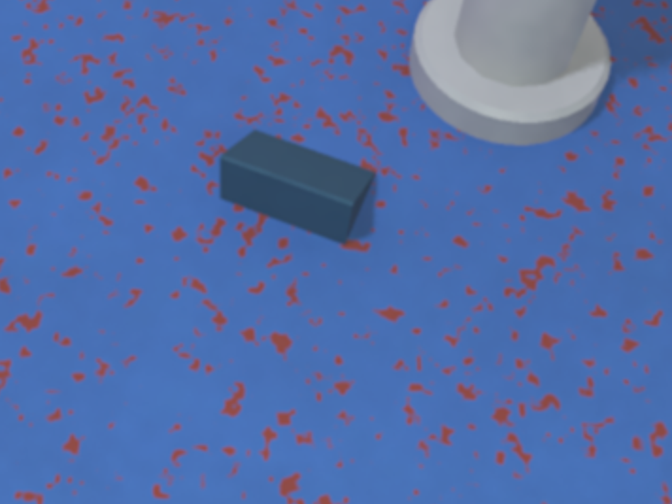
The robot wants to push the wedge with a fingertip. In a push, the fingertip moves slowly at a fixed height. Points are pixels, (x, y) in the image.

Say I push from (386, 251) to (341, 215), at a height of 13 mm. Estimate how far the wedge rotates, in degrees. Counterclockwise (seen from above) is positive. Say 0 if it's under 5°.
0
